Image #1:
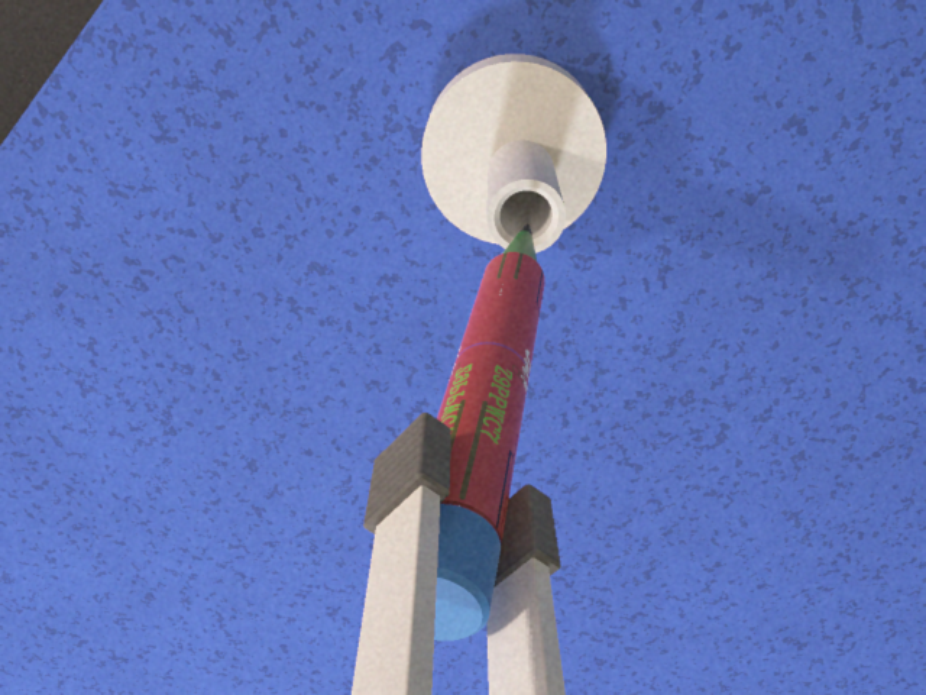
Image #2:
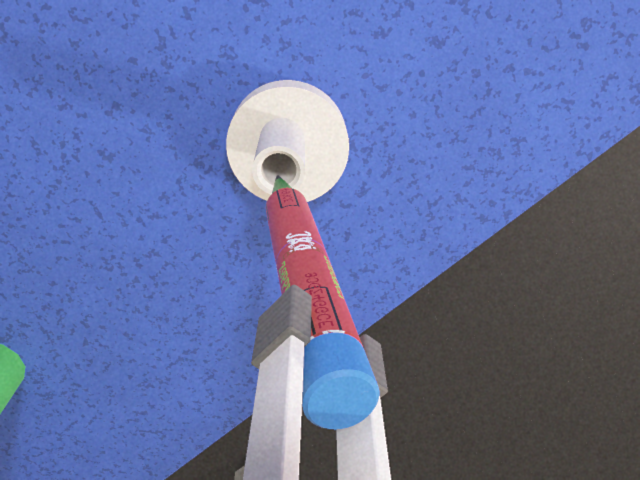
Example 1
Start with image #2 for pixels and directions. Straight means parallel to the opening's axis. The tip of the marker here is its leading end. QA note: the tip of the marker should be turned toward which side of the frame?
Right
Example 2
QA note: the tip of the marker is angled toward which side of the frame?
Left
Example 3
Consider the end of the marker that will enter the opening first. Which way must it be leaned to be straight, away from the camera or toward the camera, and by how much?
Toward the camera, 4°
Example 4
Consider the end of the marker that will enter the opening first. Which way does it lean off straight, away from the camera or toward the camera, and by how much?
Away from the camera, 4°
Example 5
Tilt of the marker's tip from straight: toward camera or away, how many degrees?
Away, 4°
